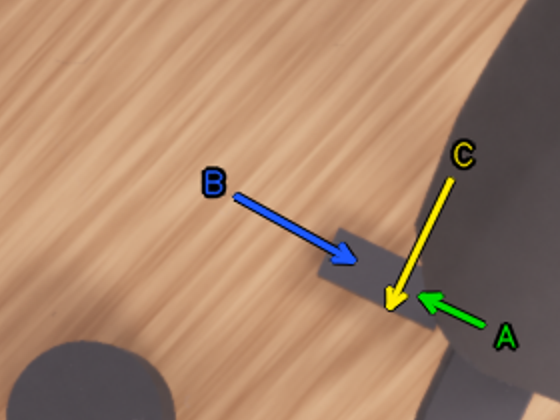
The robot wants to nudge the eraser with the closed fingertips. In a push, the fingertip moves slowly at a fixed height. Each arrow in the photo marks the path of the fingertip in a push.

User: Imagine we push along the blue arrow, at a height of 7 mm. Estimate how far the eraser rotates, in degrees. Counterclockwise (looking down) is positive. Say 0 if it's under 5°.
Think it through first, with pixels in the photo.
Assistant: The push goes from (236, 196) to (352, 260).
In the photo, it goes mostly right.
The center of mass is at (386, 280).
The push's line passes through the center of mass.
Pushing right, through the center of mass, slides it with almost no turn.
Answer: 0
